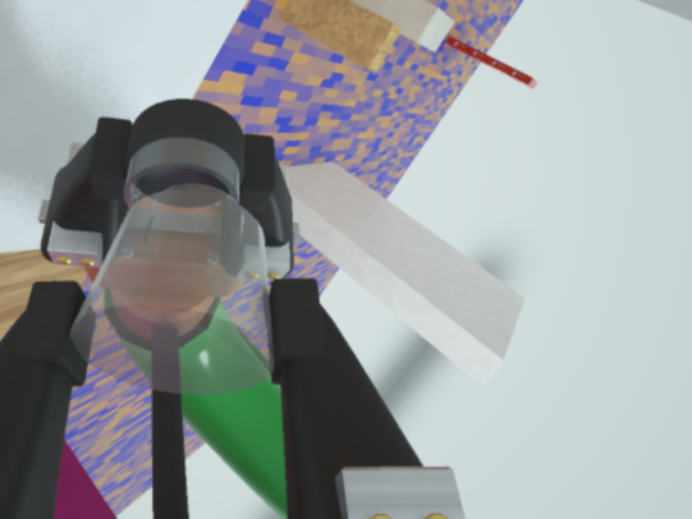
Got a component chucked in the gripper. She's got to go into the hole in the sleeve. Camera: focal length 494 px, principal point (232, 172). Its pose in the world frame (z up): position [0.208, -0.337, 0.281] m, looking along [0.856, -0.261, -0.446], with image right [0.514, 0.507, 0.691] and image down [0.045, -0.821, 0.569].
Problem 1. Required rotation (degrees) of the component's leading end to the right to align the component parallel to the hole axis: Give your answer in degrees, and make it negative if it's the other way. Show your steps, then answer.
Leading end at (198, 212)
30 mm back along its center line: (179, 314)
If it were straight, that would be at (190, 318)
The difference has a component of 11.3 px to the left
At about 4.37 px/mm, that's 11.3 / 4.37 = 2.6 mm
Its tail end leans asin(2.6 / 30) = 5° that way, so its leading end points to the right
Final answer: -5

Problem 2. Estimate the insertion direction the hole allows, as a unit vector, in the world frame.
[0.53, 0.47, -0.71]

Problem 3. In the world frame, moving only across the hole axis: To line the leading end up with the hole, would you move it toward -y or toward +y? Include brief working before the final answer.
Move to the right ≈ -4.8 mm, along [0.58, 0.41, 0.70]
Move away from the viewer ≈ 1.0 mm, along [0.62, -0.78, -0.06]
y: -4.8 × 0.41 + 1.0 × -0.78 = -2.7 mm
Final answer: -y

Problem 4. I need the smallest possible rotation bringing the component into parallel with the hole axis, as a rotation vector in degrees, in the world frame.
[-1, 5, 2]

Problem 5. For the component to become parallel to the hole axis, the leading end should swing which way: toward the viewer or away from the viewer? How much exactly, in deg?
3° toward

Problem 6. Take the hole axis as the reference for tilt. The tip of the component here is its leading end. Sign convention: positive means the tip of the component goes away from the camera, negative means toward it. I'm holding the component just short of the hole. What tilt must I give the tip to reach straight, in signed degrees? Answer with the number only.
-3
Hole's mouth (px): (181, 200)
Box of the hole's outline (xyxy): [131, 167, 231, 228]
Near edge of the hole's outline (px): (184, 167)
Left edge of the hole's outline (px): (131, 196)
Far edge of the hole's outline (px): (180, 228)
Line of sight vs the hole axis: 53°
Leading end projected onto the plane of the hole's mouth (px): (199, 199)
